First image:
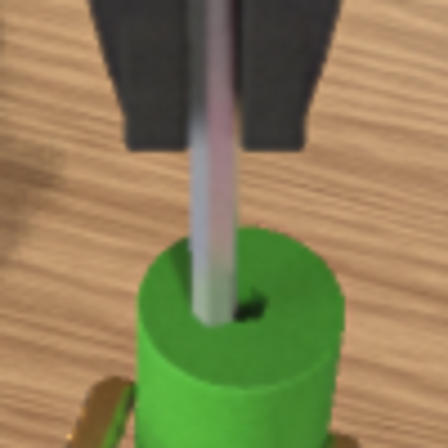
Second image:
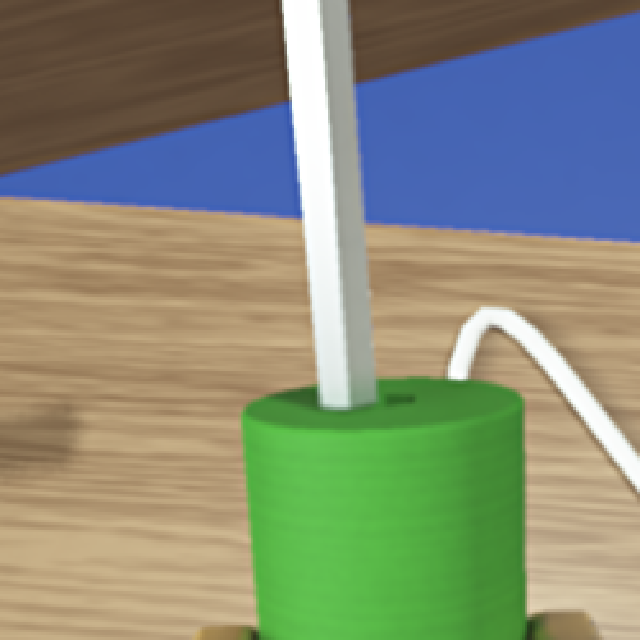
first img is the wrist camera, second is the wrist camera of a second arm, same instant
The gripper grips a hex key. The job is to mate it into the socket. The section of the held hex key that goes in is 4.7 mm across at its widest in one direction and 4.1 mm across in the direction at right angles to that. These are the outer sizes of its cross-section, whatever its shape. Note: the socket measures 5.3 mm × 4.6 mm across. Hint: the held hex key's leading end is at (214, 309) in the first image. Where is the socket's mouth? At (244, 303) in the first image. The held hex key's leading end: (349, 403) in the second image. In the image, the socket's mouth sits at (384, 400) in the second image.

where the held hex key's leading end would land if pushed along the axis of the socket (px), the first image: (214, 311)
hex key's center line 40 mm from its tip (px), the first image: (214, 40)
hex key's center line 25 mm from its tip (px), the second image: (320, 42)
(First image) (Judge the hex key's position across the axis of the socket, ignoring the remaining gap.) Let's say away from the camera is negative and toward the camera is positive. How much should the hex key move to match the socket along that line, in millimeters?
-1.3 mm
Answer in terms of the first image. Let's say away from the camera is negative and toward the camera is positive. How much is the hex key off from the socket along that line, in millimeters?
+1.3 mm
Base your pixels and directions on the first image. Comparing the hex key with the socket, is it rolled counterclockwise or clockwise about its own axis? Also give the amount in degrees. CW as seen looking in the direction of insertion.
Hard to tell from this view: probably between 19° clockwise and 10° counterclockwise. I'd look again from closer, or from another side.
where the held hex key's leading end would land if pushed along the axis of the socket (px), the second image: (350, 406)
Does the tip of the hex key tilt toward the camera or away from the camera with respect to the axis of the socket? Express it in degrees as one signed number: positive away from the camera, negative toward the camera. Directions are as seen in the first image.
+2
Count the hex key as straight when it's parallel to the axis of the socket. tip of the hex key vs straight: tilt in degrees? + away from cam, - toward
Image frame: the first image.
+2°
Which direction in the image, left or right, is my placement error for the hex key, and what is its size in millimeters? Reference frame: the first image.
Left, 2.9 mm
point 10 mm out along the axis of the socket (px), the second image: (378, 266)
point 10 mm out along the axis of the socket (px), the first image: (249, 241)
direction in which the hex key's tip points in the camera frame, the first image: [0.00, 0.66, 0.75]
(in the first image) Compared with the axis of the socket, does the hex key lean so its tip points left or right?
right
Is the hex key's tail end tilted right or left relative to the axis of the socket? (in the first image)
left
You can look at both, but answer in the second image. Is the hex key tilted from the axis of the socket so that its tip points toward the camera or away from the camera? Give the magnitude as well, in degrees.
away, 3°
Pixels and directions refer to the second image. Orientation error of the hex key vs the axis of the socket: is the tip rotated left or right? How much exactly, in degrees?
right, 1°
